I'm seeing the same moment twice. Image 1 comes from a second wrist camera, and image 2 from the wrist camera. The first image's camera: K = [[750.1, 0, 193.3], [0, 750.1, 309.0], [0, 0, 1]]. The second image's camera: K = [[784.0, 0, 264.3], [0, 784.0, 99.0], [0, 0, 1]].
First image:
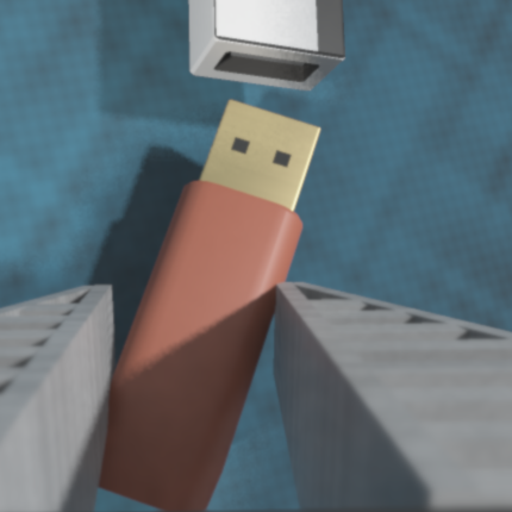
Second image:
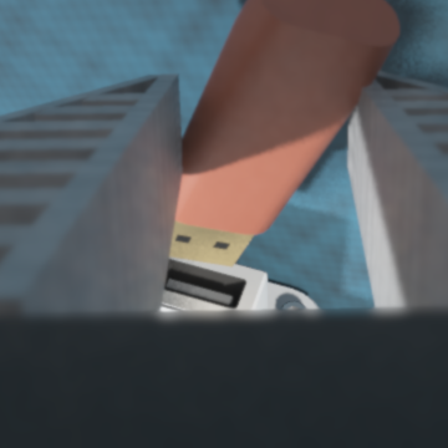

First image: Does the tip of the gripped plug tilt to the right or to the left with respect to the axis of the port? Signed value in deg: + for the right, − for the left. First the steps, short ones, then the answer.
Tip at (273,121)
30 mm back along its center line: (196,341)
If it were straight, that would be at (281,358)
The difference has a component of 83.0 px to the left
At about 8.45 px/mm, that's 83.0 / 8.45 = 9.8 mm
Its back end leans asin(9.8 / 30) = 19° that way, so its tip points to the right
=> +19
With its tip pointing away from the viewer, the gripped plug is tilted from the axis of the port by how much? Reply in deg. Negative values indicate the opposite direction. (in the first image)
+8
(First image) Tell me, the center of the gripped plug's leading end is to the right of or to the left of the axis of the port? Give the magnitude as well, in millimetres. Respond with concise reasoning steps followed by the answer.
Tip at (273,121), port at (266,67)
Gap along the axis ≈ 6.1 mm
Pushed straight in, it lands at (271,75)
Its miss has a component of 4.7 px to the right
Scale that way ≈ 7.99 px/mm
Offset = 4.7 / 7.99 = 0.6 mm
=> 0.6 mm right
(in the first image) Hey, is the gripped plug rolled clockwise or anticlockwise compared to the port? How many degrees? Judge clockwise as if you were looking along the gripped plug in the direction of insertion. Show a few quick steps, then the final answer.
Across its tip, its midline runs from (228,106) to (318,135)
Matched to the port, that would run from (231,99) to (313,141)
So it's rolled about 18° anticlockwise
=> 18° anticlockwise
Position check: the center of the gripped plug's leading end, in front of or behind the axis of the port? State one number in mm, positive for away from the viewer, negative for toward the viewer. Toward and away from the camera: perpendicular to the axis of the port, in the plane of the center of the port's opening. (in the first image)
+2.3
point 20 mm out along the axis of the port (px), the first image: (271,223)
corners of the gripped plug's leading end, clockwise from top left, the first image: (229,97), (321,126), (315,143), (227,115)
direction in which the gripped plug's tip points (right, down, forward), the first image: [0.33, -0.92, 0.23]
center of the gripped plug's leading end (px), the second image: (192,246)
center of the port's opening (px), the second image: (200,283)
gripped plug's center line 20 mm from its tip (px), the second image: (235,171)
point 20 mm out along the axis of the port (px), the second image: (189,198)
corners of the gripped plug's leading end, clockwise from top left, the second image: (151,225), (233,239), (232,268), (148,254)
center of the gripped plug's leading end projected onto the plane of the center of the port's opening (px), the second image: (195,270)
